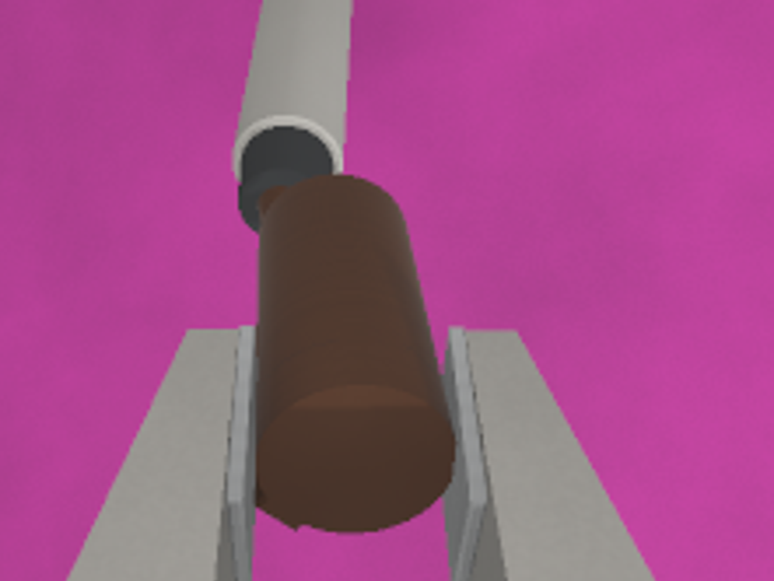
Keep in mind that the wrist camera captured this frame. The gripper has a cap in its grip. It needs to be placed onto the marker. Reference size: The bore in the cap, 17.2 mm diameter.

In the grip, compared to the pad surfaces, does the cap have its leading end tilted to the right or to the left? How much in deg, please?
Left, 2.5°
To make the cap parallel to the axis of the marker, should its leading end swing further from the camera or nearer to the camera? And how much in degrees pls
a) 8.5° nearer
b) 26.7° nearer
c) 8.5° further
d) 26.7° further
a
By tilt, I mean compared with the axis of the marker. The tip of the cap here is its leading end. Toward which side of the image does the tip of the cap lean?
Left
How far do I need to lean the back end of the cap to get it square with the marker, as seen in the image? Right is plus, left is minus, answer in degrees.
-4.5°
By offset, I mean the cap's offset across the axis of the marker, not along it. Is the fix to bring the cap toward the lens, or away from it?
Away from the lens, 12.5 mm.
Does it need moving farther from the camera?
Yes.
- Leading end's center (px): (332,240)
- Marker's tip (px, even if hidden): (278,235)
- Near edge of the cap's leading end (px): (339,173)
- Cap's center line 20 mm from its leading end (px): (342,327)
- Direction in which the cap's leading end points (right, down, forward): [-0.02, -0.59, 0.81]
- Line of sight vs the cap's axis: 30.7°
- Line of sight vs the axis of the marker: 38.6°
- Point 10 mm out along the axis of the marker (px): (273,277)
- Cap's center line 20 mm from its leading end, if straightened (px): (326,345)
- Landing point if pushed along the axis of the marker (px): (337,172)
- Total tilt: 9.6°
